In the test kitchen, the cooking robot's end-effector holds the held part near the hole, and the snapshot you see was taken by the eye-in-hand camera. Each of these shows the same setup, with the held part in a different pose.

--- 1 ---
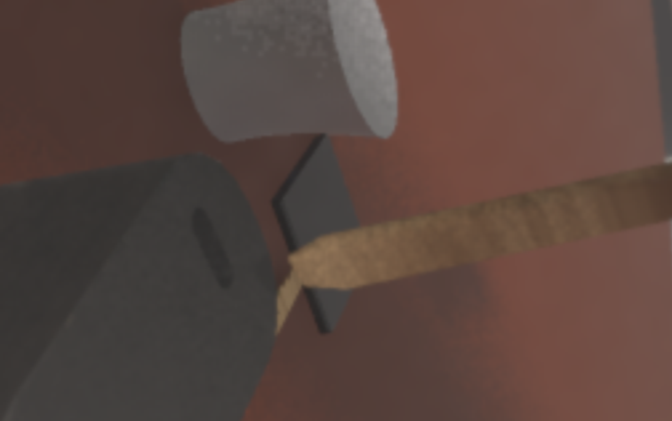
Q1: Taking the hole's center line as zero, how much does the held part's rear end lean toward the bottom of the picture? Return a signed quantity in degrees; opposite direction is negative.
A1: -3

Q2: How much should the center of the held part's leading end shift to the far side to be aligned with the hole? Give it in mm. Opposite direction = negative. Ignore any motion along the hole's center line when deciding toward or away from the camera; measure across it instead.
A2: -2

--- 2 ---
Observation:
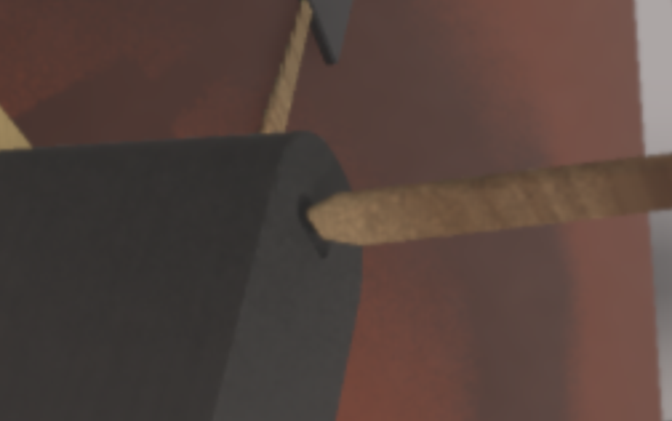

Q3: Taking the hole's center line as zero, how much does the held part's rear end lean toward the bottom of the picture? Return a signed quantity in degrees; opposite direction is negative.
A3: -3

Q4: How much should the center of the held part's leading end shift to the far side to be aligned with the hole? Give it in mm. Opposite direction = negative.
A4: 0

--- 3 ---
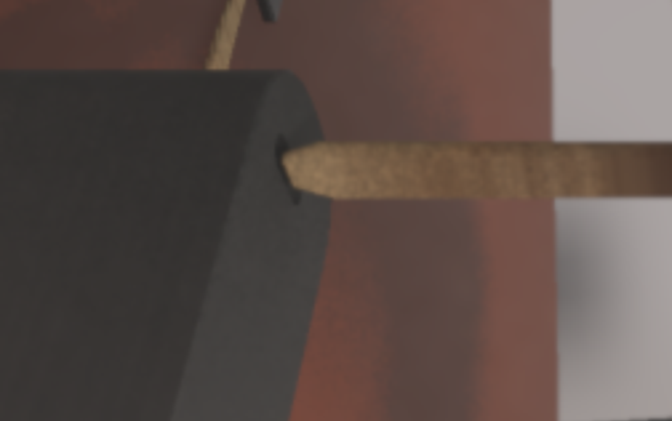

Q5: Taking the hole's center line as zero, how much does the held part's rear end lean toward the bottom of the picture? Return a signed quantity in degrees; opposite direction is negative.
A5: 0

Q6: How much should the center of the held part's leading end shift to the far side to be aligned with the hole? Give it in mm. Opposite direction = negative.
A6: 0

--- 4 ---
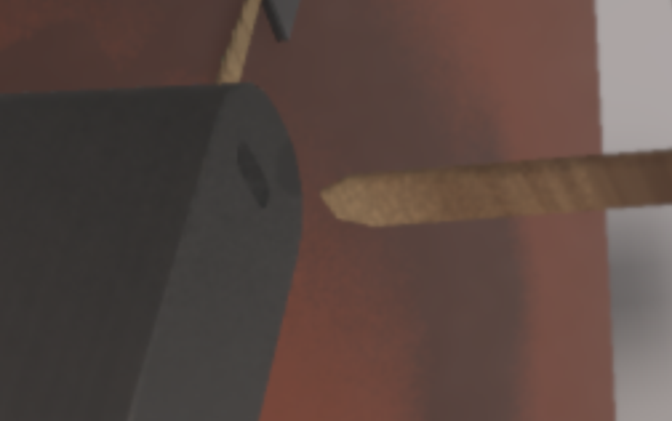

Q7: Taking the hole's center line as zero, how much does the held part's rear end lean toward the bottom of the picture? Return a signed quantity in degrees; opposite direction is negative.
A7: -2

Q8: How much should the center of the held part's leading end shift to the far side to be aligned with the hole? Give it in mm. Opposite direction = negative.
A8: 0

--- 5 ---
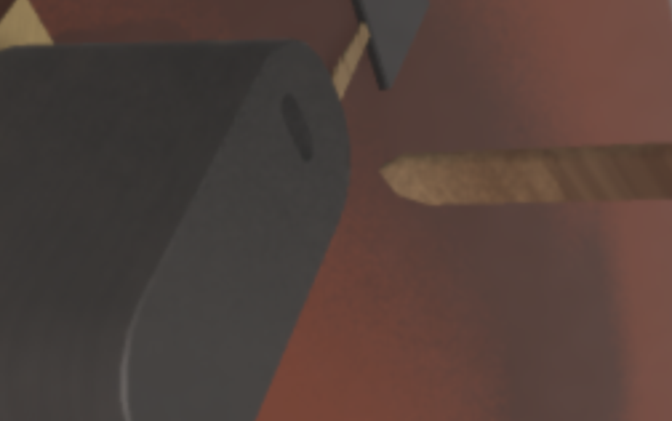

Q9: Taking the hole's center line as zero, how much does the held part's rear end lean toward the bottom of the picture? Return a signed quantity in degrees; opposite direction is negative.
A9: -1

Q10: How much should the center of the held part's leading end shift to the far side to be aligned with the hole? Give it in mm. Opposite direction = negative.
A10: -6

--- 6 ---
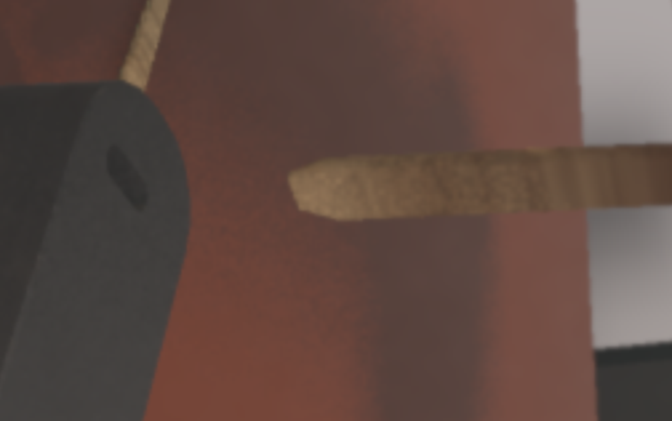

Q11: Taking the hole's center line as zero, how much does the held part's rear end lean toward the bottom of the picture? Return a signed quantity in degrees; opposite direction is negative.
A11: 0

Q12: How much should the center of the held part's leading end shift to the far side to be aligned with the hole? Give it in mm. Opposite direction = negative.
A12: 2

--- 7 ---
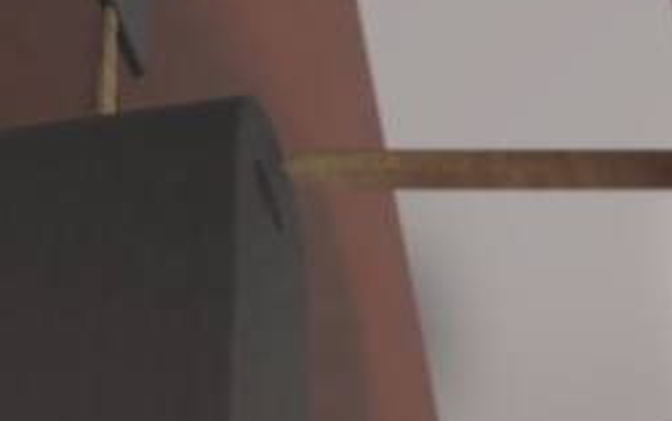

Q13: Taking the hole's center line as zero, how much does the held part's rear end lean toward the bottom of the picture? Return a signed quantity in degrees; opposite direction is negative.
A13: 8

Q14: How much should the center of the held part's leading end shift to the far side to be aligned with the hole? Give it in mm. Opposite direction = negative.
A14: -2
